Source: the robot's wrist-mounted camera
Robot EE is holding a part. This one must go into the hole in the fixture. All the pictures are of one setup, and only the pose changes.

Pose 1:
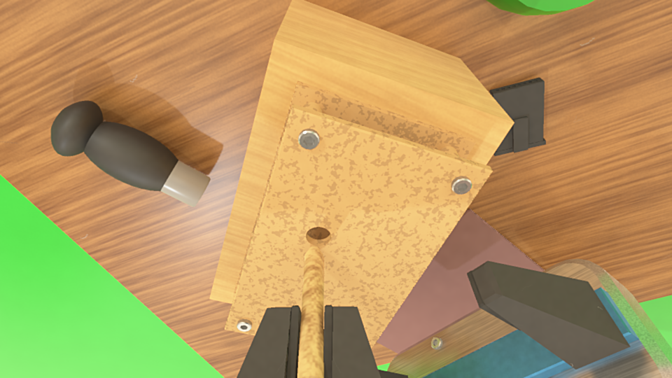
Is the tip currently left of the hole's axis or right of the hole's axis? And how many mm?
Left, 1 mm

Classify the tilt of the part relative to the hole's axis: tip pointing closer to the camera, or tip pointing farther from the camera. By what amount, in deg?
Farther, 4°

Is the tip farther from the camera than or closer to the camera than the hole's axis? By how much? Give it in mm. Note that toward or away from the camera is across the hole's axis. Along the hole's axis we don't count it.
Farther, 4 mm
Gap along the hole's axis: 0 mm

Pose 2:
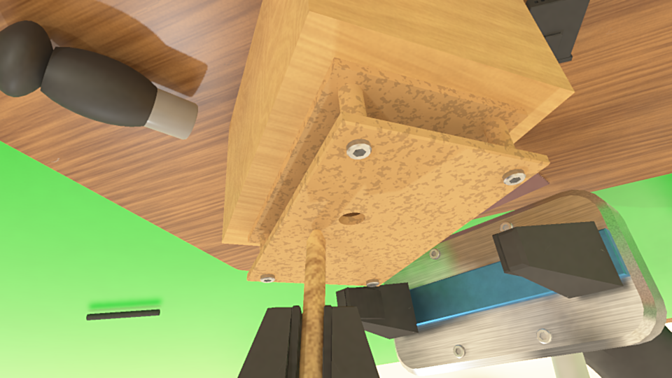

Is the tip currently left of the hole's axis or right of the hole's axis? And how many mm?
Left, 9 mm

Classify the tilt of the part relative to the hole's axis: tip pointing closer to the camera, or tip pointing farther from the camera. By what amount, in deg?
Farther, 8°

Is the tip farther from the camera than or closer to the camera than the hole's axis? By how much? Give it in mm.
Farther, 4 mm
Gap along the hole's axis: 1 mm

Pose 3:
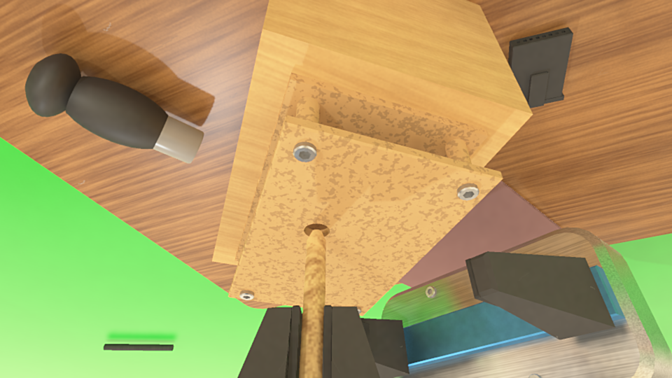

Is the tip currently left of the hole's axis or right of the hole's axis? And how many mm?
0 mm

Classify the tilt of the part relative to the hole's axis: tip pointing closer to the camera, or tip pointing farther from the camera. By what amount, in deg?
0°

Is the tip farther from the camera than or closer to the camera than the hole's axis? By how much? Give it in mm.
0 mm
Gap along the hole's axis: 0 mm

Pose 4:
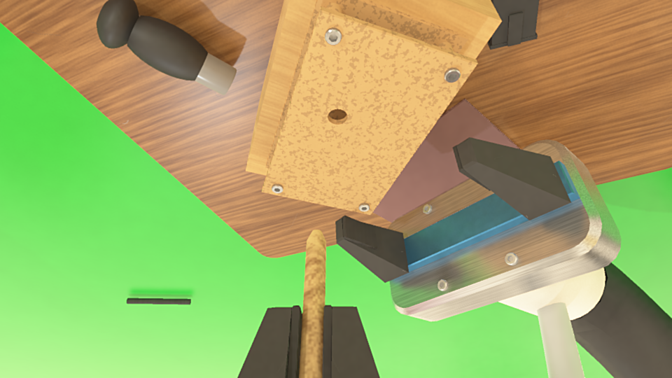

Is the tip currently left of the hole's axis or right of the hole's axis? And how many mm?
Left, 5 mm

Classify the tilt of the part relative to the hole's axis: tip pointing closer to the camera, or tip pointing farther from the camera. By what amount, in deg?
0°

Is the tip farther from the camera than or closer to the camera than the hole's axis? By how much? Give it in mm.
Closer, 1 mm
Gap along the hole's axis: 47 mm

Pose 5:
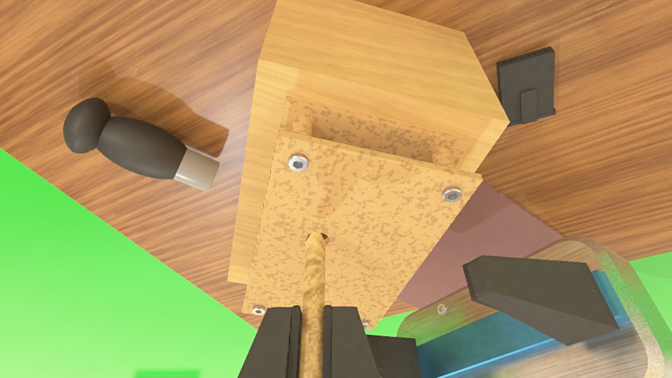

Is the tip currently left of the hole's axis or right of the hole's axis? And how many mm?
Left, 1 mm

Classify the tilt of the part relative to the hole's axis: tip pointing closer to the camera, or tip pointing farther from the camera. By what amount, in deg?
Closer, 3°

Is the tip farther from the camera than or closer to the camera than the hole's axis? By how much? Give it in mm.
Closer, 7 mm
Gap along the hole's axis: 4 mm

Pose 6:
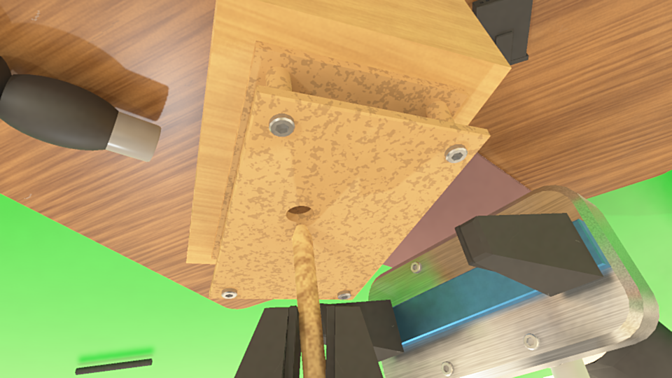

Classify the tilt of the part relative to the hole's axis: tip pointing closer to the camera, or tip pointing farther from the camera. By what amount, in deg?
Closer, 8°

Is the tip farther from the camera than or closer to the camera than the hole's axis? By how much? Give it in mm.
Farther, 5 mm
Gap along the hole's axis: 0 mm

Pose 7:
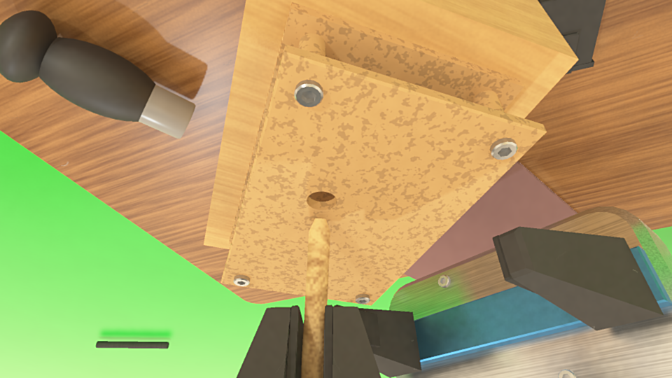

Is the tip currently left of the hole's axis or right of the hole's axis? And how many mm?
0 mm

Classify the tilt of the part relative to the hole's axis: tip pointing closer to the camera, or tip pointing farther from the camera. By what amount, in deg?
Closer, 31°

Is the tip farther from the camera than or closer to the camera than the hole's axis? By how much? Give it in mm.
Farther, 6 mm
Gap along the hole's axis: 1 mm

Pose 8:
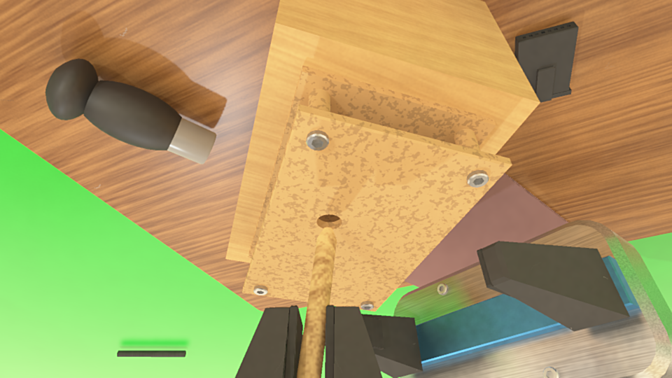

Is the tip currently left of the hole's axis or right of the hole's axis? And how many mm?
0 mm

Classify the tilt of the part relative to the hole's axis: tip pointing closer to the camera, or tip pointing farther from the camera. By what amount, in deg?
Closer, 5°

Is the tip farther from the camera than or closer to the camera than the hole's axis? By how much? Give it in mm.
Closer, 2 mm
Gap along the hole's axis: 4 mm
